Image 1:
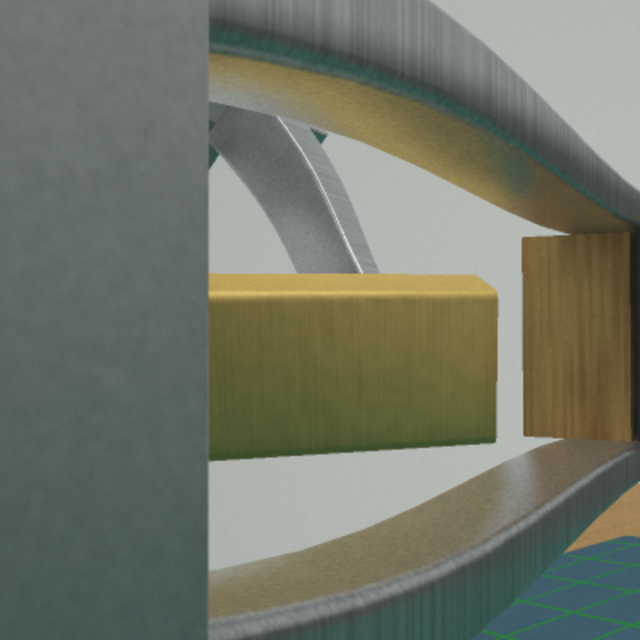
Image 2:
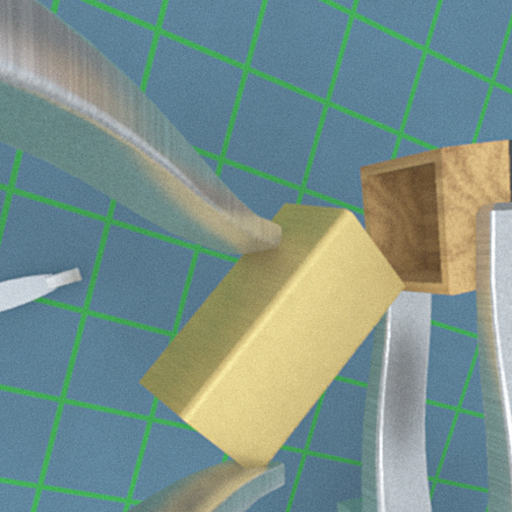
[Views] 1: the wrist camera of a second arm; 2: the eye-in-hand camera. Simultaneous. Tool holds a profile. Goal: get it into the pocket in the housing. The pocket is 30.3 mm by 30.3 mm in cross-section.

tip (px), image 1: [484, 354]
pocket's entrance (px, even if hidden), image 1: [563, 335]
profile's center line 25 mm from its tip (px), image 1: [355, 357]
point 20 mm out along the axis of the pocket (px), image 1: [476, 335]
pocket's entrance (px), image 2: [401, 226]
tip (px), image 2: [343, 244]
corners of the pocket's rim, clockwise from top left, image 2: [365, 176], [434, 161], [442, 283], [374, 279]
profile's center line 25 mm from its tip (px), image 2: [287, 315]
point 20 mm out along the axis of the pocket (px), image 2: [339, 237]
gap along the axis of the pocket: 16.8 mm
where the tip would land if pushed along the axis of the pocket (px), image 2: [394, 236]
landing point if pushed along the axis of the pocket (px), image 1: [558, 354]
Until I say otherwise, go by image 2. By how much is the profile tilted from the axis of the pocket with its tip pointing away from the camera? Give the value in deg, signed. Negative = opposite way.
-4
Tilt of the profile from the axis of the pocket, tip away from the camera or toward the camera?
toward
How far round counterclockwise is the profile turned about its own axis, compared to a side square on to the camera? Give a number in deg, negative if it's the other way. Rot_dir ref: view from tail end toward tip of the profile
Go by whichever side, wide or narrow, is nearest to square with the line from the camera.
-34
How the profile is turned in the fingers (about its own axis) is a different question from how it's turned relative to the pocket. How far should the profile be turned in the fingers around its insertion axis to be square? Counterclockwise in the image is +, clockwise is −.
24°
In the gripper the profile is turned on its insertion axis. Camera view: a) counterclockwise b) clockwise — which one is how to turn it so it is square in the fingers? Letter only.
a
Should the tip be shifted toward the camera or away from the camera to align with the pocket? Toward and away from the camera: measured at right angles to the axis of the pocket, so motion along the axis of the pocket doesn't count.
toward
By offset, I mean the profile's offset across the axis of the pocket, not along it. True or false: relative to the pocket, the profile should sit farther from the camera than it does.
False
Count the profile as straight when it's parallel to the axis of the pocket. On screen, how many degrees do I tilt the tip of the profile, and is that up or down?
39°, down
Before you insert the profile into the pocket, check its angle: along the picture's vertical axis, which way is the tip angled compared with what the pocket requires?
Up
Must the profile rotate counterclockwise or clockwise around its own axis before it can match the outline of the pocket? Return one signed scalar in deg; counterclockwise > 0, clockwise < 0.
10
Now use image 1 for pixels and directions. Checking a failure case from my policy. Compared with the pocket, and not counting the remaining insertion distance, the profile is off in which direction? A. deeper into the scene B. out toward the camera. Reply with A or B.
B
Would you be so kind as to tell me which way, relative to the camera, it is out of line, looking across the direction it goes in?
Toward the camera
